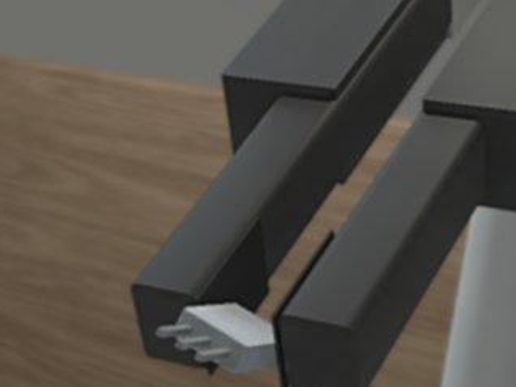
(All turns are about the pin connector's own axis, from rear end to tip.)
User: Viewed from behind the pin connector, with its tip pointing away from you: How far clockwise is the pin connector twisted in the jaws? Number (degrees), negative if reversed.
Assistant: -18
